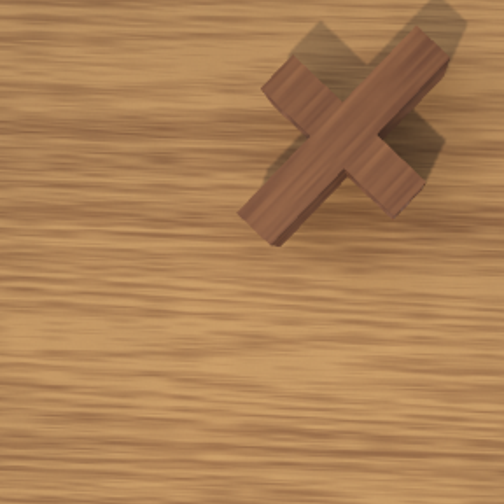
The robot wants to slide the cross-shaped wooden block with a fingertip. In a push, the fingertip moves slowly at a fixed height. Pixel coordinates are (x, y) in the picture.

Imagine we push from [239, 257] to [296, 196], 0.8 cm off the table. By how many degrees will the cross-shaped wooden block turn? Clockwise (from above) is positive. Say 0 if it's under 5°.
0
